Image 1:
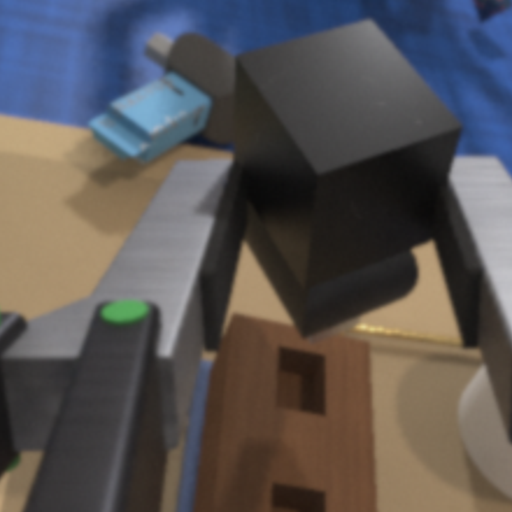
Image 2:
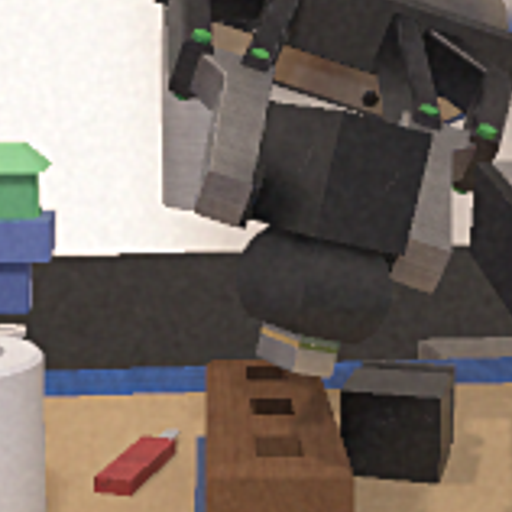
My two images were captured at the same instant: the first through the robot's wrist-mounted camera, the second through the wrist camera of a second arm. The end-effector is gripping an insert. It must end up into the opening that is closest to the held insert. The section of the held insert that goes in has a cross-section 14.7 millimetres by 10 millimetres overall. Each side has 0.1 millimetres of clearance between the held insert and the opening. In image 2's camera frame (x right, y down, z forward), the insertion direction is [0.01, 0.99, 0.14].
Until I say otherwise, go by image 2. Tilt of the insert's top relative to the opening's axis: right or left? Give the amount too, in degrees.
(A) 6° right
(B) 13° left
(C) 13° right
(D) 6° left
C

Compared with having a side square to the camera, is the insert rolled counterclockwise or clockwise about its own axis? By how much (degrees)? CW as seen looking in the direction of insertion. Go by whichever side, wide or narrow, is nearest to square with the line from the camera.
counterclockwise, 35°

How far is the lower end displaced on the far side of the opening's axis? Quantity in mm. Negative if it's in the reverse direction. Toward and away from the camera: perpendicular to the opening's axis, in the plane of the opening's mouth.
-3

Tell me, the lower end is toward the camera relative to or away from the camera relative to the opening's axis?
toward

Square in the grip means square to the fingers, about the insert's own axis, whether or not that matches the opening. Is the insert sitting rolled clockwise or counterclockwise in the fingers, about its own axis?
counterclockwise

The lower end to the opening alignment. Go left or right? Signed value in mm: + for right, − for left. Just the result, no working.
-3

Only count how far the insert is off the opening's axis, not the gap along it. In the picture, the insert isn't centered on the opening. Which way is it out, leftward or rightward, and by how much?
Rightward, 3 mm

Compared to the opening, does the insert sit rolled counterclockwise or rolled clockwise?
counterclockwise

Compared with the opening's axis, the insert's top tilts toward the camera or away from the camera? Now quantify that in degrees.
away, 7°
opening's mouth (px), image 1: [301, 380]
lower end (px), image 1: [316, 307]
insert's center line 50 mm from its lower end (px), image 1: [343, 111]
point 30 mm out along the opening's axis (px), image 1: [351, 282]
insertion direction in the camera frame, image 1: [-0.32, 0.70, 0.64]
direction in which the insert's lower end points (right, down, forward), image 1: [-0.09, 0.66, 0.74]
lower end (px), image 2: [292, 367]
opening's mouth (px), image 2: [278, 446]
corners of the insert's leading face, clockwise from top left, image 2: [257, 356], [293, 362], [329, 378], [292, 372]
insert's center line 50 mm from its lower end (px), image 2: [347, 137]
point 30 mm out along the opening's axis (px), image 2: [278, 310]
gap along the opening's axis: 18 mm
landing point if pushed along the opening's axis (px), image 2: [292, 450]
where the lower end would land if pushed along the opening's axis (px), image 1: [288, 364]

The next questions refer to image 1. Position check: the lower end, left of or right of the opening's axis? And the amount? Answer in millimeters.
left, 4 mm

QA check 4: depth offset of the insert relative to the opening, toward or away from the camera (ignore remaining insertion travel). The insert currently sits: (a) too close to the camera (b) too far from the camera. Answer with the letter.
b

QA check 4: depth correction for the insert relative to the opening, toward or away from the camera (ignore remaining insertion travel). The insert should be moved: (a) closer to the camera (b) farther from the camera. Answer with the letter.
a
